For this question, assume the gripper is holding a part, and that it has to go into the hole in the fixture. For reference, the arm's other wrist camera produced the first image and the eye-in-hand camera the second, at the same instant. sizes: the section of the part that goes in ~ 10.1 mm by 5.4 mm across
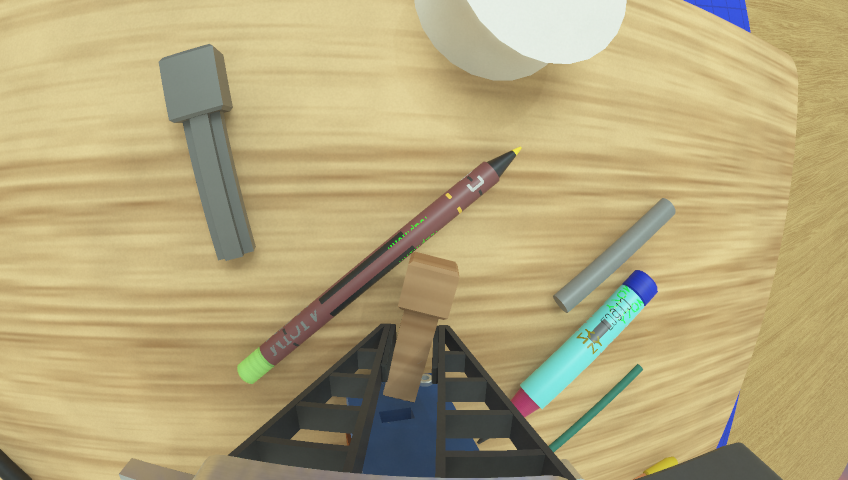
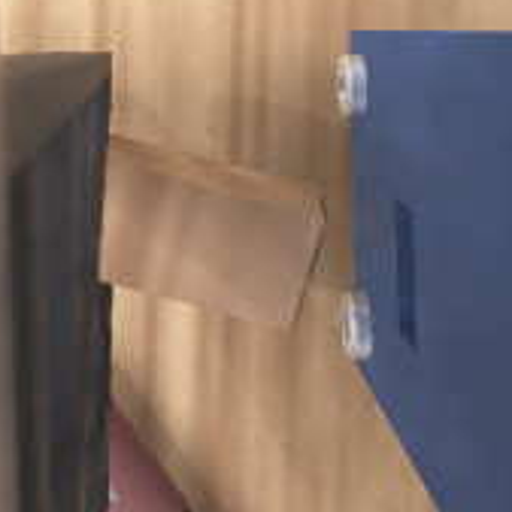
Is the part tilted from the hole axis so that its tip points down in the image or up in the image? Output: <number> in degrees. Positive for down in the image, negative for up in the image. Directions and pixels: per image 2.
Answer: 14
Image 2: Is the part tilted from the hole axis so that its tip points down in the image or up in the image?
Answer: Down
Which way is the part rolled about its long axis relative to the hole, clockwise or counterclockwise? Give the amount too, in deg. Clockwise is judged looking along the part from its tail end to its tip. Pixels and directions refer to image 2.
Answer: Clockwise, 17°
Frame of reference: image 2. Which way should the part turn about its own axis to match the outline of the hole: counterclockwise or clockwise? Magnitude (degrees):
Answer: Counterclockwise, 17°
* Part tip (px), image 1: [399, 395]
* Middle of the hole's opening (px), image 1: [396, 415]
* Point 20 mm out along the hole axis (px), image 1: [394, 362]
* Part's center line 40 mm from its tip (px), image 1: [430, 277]
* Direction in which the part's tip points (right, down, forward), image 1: [-0.25, 0.95, 0.18]
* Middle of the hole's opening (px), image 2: [405, 272]
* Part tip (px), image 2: [309, 259]
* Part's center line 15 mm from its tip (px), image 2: [130, 212]
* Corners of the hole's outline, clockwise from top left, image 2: [395, 198], [413, 212], [416, 354], [398, 330]
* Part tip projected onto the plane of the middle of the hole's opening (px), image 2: [404, 259]
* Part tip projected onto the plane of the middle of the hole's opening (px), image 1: [399, 414]
